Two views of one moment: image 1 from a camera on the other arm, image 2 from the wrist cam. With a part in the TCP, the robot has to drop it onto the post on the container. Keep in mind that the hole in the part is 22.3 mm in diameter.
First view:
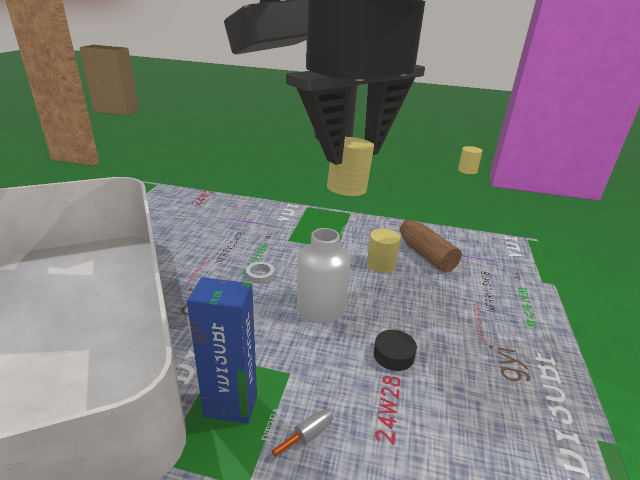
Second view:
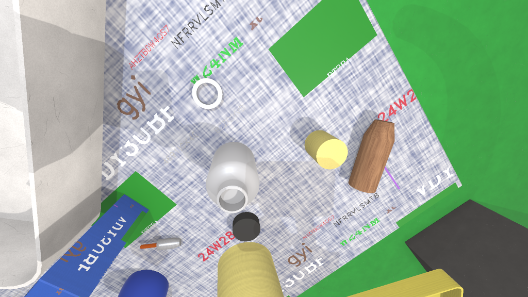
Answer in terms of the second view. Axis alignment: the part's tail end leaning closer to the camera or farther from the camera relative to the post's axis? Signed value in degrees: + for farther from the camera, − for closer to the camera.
-1
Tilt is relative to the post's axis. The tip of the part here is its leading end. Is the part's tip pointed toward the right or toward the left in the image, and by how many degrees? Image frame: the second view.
Toward the left, 5°
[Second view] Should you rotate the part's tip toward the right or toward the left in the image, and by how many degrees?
Toward the right, 5°
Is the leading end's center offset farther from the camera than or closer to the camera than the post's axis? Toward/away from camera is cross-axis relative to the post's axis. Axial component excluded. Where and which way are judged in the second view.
Farther
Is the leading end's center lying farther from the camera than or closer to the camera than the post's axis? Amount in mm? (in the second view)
Farther, 10 mm
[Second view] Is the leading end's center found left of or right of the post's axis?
Right
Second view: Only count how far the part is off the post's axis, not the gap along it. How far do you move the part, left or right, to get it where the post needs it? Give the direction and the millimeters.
7 mm left
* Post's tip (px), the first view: (325, 234)
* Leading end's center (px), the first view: (346, 188)
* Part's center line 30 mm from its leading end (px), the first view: (353, 144)
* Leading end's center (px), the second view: (245, 263)
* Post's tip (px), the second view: (232, 200)
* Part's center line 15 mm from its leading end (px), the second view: (249, 294)
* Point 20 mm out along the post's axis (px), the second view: (231, 220)
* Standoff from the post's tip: 39 mm
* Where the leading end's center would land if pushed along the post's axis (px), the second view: (243, 213)
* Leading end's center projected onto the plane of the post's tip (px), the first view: (342, 238)
